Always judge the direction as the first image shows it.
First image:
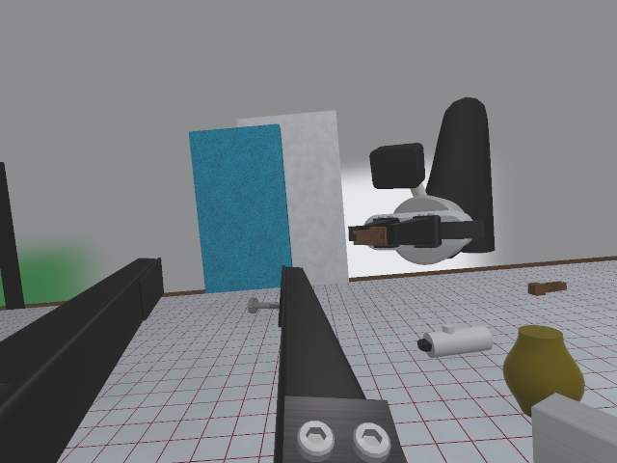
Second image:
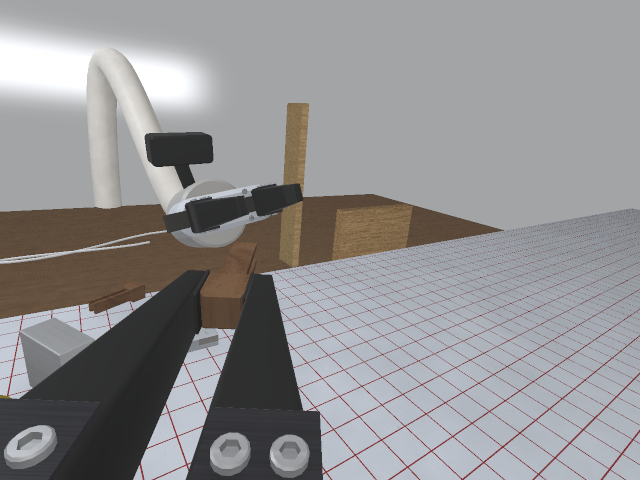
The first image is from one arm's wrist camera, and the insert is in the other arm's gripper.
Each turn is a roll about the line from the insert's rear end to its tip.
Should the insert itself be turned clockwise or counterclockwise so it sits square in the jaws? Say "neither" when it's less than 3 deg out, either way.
neither
